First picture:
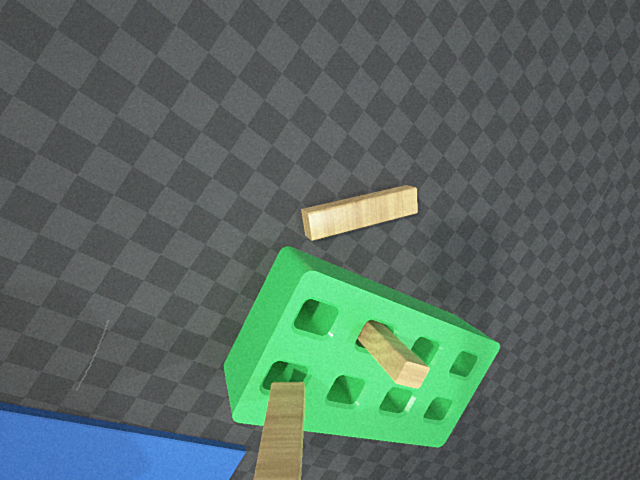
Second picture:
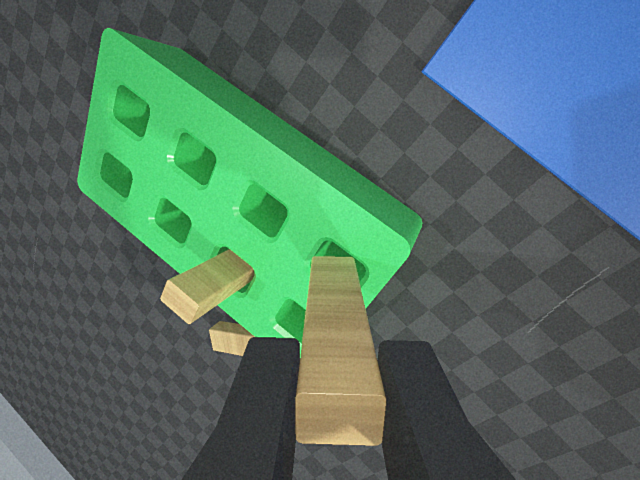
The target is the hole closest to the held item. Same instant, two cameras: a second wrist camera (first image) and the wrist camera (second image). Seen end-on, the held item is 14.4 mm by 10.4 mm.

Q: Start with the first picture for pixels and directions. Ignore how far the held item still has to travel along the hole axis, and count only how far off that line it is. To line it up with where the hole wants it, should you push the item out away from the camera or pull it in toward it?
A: Pull in

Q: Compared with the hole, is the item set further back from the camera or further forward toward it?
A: Further back

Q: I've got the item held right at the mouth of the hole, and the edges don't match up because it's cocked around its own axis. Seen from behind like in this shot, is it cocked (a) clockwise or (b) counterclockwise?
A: b

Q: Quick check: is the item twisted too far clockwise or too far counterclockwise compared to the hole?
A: counterclockwise

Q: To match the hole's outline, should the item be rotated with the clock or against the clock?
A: with

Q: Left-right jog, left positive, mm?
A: -1.4 mm

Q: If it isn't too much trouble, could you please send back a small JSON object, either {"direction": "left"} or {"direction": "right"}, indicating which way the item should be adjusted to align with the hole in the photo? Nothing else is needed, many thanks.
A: {"direction": "right"}

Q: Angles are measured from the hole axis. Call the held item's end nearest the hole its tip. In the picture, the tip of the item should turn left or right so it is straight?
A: left

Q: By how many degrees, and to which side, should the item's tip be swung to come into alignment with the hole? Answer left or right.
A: 21 degrees, left
